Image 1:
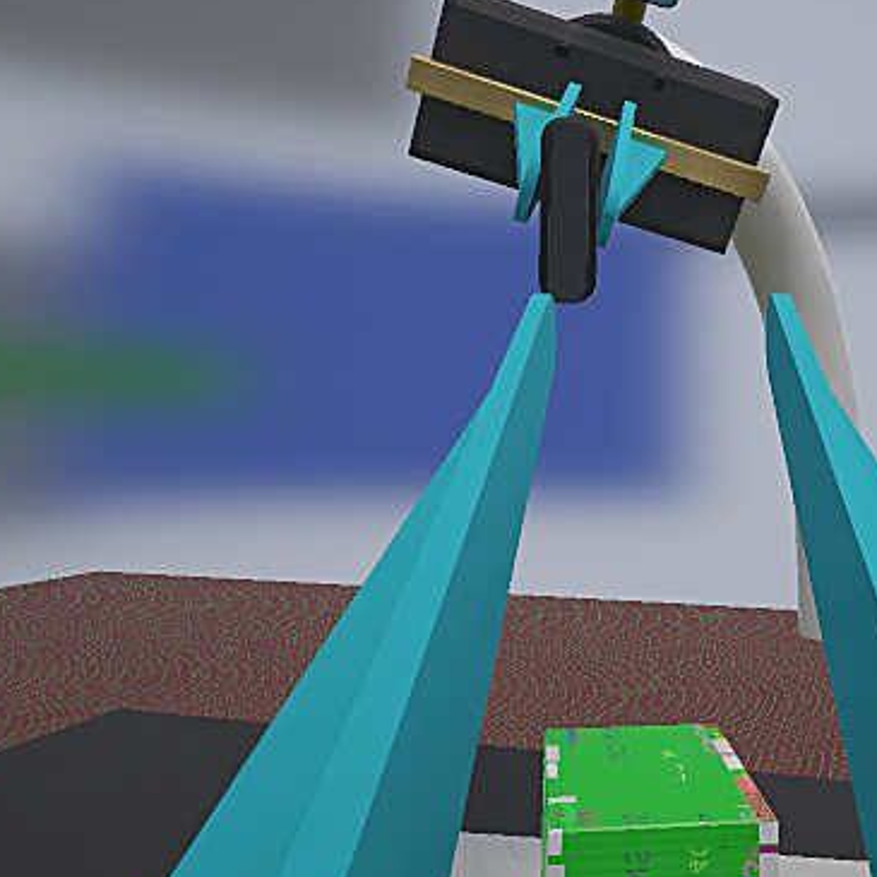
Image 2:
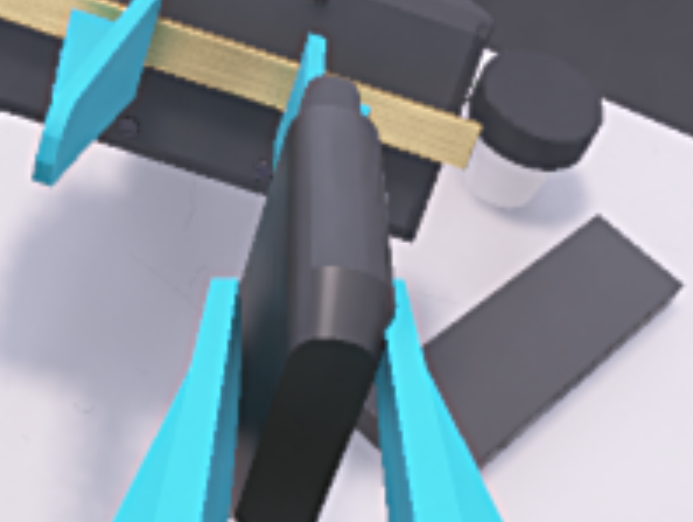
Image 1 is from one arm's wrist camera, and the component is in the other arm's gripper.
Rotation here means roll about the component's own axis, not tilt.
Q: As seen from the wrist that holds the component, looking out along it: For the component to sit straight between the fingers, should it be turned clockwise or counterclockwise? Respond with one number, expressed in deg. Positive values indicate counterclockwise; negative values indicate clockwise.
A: 15.6

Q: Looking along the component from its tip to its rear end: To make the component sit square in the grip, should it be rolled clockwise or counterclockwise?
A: clockwise

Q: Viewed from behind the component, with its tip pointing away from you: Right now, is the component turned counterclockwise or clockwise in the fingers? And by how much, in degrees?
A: clockwise, 15.6 deg

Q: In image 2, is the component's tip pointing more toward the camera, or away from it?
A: away

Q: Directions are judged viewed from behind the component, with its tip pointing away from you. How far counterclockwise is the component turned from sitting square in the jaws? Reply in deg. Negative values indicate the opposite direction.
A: -15.6
